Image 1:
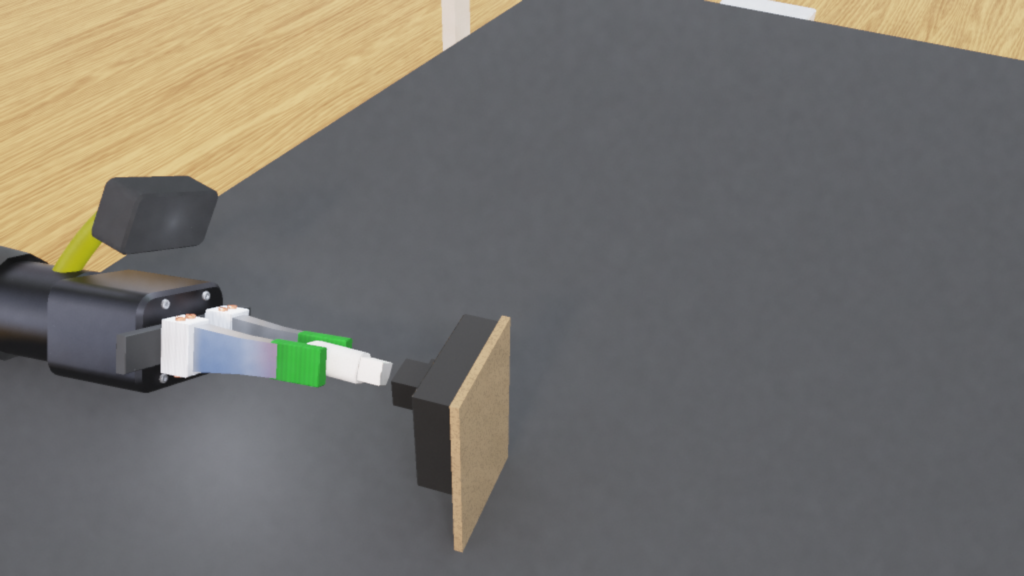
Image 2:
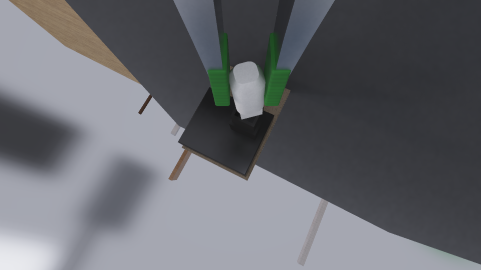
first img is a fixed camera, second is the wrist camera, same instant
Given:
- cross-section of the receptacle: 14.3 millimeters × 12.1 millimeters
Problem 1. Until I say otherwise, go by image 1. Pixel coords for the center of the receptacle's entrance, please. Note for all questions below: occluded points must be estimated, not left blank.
[399, 381]
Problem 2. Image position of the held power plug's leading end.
[385, 374]
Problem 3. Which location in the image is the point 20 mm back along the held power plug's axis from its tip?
[349, 365]
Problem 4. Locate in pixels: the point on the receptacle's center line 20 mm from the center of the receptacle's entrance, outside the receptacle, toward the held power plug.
[363, 372]
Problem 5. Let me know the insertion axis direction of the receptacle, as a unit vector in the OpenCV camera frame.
[0.95, 0.20, -0.25]
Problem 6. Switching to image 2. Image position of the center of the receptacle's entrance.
[247, 111]
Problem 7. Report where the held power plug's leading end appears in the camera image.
[249, 108]
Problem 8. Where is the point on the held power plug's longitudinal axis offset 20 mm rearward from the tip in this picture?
[248, 96]
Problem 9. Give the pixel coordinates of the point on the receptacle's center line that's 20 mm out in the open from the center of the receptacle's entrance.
[245, 100]
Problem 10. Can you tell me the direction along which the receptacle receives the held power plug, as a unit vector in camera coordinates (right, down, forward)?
[0.07, 0.26, 0.96]
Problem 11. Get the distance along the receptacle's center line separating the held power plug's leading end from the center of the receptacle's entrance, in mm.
9.1
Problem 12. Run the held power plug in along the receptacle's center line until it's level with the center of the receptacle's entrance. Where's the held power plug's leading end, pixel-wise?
[249, 113]
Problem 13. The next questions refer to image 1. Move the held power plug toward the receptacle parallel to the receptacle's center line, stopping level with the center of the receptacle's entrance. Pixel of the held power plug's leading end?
[401, 378]
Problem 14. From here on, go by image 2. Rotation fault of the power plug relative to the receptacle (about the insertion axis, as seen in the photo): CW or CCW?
CCW
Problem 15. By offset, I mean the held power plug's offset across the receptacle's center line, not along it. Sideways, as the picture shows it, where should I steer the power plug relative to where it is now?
Further left
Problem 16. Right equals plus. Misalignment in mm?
2.0 mm
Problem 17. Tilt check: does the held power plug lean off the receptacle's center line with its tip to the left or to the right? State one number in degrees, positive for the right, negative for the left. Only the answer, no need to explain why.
+1
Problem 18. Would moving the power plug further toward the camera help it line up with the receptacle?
No
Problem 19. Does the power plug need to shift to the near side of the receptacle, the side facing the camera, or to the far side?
far
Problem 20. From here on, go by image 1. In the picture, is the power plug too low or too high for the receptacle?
It's too high in the picture.
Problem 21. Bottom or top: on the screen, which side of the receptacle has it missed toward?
top
